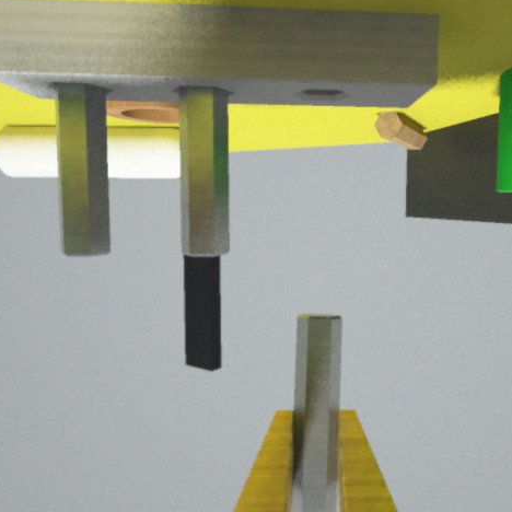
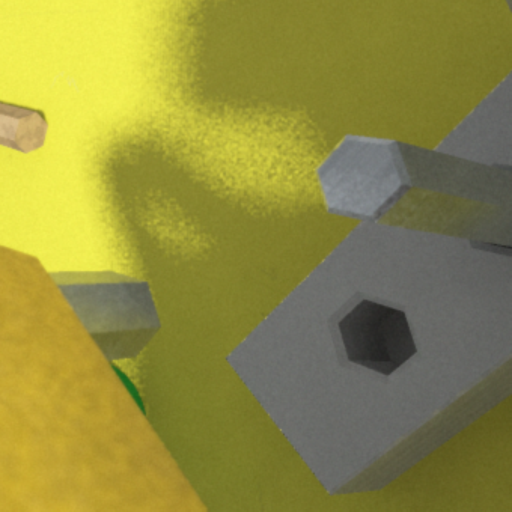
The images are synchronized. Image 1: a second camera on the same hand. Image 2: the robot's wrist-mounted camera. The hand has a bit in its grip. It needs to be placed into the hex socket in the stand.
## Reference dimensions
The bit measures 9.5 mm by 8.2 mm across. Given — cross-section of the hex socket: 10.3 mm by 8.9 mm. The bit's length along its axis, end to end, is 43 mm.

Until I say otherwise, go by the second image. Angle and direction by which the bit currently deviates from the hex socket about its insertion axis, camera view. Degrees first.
3° counterclockwise
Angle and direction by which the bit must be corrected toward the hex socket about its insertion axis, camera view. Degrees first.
3° clockwise
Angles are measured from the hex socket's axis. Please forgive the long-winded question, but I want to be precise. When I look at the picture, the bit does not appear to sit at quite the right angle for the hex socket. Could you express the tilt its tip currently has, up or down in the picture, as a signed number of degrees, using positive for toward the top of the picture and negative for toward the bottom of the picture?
+5°
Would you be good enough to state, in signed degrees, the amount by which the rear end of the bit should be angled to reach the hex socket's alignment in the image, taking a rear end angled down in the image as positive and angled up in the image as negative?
-5°
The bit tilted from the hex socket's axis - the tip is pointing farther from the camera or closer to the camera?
Farther
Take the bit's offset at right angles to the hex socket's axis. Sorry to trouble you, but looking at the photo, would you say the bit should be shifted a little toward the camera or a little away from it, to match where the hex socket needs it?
toward
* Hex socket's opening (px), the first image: (322, 95)
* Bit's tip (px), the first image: (319, 315)
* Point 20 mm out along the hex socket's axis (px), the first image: (321, 196)
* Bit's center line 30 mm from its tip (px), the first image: (315, 461)
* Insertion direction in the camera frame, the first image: [0.01, -1.00, -0.09]
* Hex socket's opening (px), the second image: (371, 336)
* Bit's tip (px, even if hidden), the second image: (126, 312)
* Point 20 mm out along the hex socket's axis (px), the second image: (278, 331)
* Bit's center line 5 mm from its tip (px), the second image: (96, 314)
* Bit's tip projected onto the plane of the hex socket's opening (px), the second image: (363, 327)
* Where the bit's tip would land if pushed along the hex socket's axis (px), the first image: (321, 96)
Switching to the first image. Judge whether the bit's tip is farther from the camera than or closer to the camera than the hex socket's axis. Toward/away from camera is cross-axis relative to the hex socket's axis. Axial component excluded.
Farther
